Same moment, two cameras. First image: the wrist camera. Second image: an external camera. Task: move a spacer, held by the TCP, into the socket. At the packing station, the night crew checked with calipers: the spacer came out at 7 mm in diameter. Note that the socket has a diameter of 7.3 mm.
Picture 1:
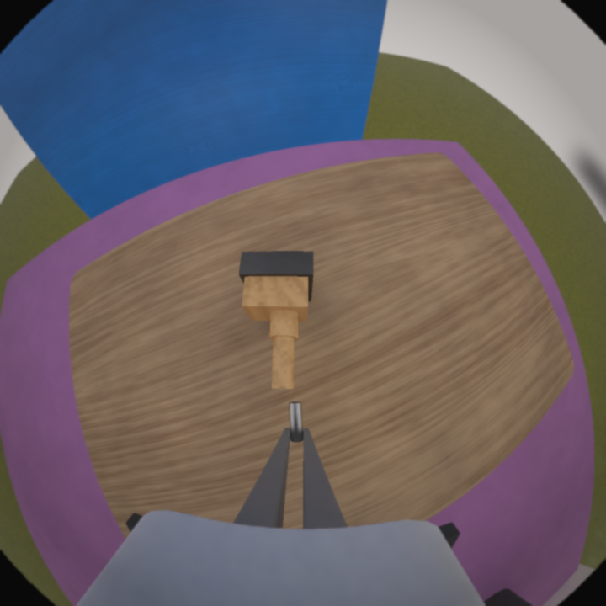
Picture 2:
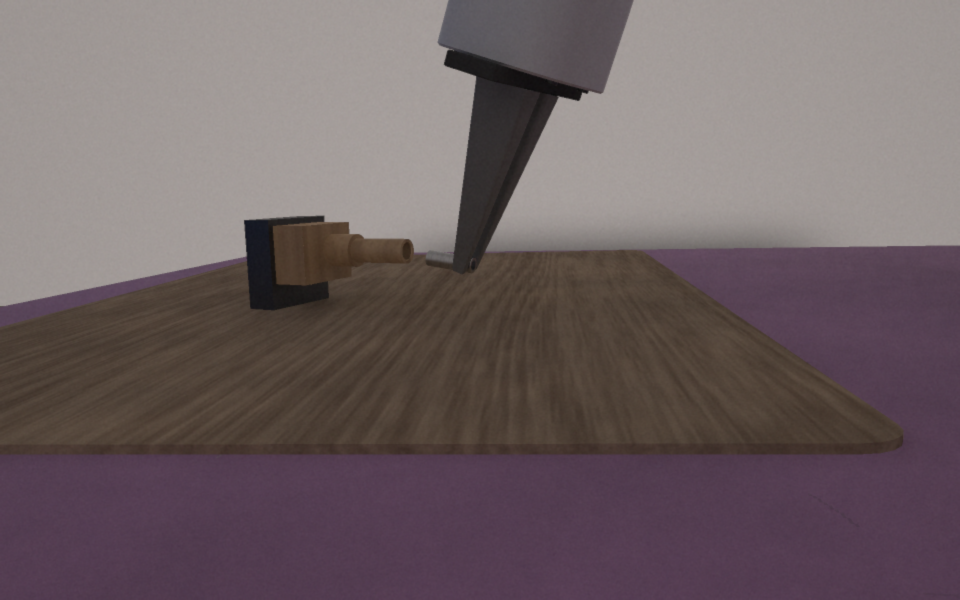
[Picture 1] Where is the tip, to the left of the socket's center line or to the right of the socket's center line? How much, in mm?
Right, 6.6 mm
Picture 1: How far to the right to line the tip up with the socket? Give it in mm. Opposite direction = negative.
-6.6
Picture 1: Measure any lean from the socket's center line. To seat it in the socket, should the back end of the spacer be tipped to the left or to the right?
left
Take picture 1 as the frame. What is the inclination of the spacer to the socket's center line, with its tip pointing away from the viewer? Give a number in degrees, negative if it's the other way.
-8
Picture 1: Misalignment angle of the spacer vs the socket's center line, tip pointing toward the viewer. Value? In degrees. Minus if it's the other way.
8
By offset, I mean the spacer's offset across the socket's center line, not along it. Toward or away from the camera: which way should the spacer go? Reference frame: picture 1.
Toward the camera
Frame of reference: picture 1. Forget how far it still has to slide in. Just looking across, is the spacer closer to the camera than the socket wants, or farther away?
farther away
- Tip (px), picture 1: (295, 402)
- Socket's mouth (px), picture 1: (282, 388)
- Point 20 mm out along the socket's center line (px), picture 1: (282, 426)
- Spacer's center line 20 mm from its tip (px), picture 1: (296, 437)
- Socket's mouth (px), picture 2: (407, 251)
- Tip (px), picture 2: (429, 257)
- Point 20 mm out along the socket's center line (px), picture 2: (446, 251)
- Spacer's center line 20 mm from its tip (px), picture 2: (470, 264)
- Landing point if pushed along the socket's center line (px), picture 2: (415, 257)
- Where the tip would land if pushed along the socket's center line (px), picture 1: (295, 388)
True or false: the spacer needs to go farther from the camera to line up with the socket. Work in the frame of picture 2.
False
